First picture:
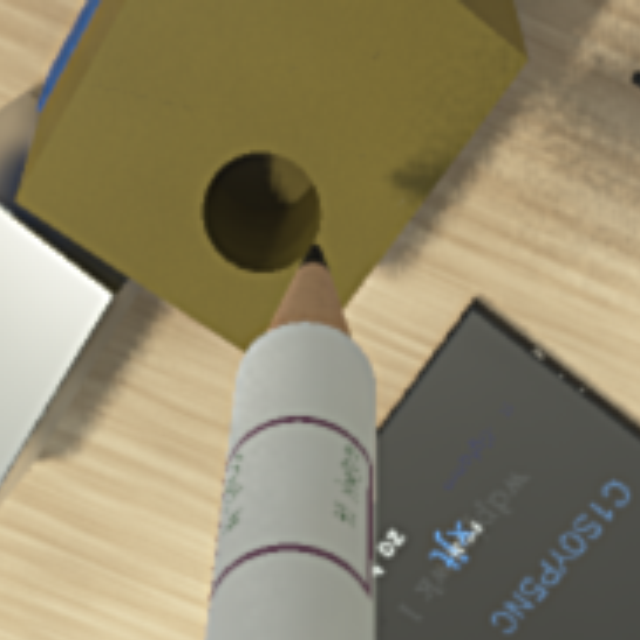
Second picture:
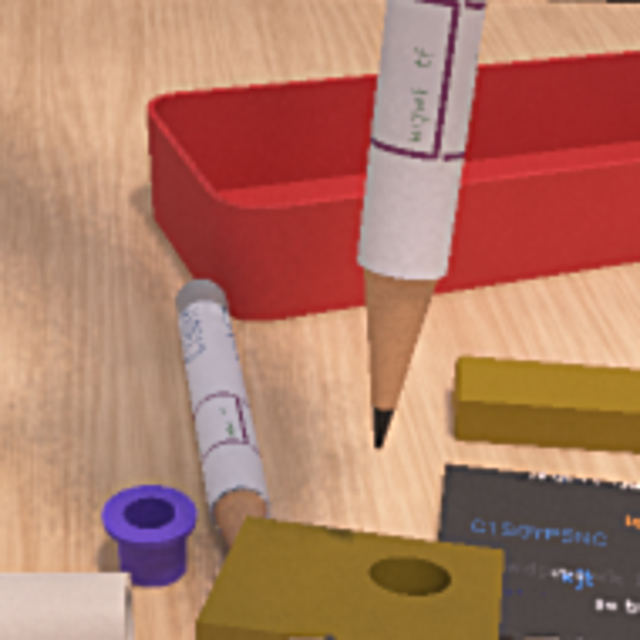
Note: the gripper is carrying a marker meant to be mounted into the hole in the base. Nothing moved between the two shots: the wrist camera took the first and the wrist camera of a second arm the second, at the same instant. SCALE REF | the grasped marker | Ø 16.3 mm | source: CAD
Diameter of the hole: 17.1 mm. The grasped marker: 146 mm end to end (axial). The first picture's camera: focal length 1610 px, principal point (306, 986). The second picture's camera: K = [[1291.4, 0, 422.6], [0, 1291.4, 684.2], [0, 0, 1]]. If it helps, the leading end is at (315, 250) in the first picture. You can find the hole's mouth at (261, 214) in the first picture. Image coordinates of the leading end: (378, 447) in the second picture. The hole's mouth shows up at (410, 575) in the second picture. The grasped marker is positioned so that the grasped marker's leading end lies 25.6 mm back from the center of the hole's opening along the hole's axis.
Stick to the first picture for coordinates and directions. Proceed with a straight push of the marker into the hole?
No. Shift the marker 7 mm left and 6 mm away from the camera. Then push it straight in.
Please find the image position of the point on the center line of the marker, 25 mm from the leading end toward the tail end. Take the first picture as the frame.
(309, 344)
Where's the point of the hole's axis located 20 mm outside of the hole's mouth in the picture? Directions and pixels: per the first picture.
(258, 276)
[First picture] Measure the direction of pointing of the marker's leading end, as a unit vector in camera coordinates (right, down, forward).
[0.03, -0.76, 0.65]
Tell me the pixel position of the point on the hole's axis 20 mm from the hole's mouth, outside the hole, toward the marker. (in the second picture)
(420, 485)
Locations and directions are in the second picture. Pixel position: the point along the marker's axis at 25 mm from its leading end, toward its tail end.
(394, 323)
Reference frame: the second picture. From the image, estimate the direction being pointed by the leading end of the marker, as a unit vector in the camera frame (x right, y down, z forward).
[-0.14, 0.83, 0.54]
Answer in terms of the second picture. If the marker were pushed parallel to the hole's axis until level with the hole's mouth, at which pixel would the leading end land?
(367, 563)
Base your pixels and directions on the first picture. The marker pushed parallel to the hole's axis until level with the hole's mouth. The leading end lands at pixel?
(314, 171)
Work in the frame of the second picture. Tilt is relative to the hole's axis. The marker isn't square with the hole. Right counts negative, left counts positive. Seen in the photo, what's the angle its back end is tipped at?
-2°
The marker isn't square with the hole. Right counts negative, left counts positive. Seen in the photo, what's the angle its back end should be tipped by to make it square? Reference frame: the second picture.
2°
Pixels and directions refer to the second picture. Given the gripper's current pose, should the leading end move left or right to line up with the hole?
Right
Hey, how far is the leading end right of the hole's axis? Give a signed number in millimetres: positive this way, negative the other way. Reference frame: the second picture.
-9
